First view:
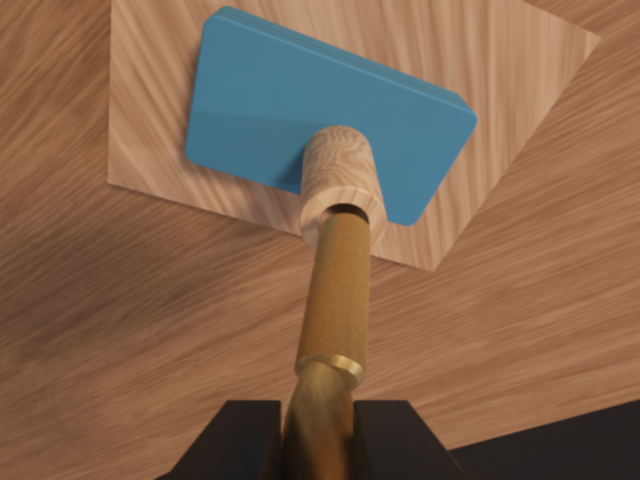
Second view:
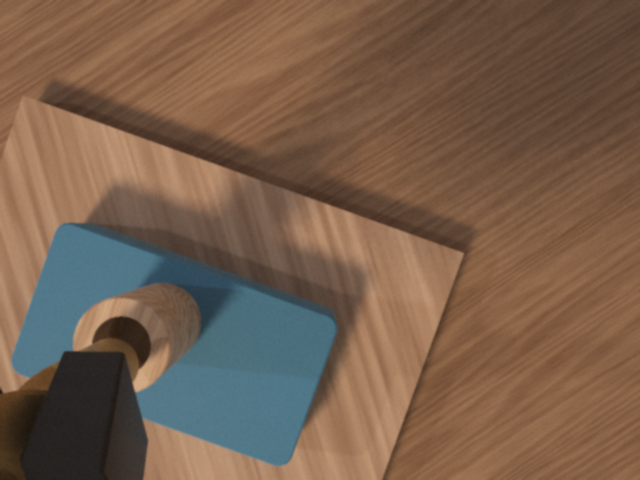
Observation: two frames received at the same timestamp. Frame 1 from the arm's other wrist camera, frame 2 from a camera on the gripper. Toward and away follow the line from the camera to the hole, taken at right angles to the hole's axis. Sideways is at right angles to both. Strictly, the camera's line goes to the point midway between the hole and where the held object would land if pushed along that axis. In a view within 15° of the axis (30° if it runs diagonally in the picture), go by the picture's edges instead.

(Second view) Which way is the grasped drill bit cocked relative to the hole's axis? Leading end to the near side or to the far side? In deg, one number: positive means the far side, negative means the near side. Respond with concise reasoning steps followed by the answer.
If it were straight, the grasped drill bit would be seen about 21° from end-on
It's seen about 13° from end-on
Its rear end leans 21 - 13 = 8° to the near side, so its leading end points to the far side
Answer: 8
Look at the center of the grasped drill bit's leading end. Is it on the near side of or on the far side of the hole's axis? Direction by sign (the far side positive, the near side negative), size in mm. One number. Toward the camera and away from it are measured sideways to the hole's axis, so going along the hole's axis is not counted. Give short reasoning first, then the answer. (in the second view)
The second view: leading end at [111, 365], hole at [121, 345]
The first view: leading end at [345, 230], hole at [342, 225]
Let g be the gap along the axis, d the offset away from the second view's camera, and s the offset downward in the second view
s ≈ 2.7 mm
In the second view it looks 4.1 mm out along the axis: 0.34 g + 0.94 d - 0.02 s = 4.1
In the first view it looks 1.3 mm out along the axis: 0.59 g - 0.35 d - 0.72 s = 1.3
Solving: g = 6.7 mm, d = 2.0 mm
Answer: 2.0
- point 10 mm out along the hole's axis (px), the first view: [344, 248]
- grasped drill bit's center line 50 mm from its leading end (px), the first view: [322, 432]
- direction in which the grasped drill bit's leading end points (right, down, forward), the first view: [0.12, -0.66, 0.74]
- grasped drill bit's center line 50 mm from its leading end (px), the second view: [48, 411]
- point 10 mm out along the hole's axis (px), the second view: [107, 353]
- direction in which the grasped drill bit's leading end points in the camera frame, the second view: [-0.12, 0.04, 0.99]
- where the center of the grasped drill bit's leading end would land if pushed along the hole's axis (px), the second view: [120, 359]
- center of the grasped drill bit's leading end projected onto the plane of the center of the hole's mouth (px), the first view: [344, 215]
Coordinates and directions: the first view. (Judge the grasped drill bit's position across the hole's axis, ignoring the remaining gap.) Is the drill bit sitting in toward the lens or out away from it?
in
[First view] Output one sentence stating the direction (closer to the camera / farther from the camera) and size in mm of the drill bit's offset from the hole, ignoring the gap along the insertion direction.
The drill bit is 3.3 mm closer to the camera.
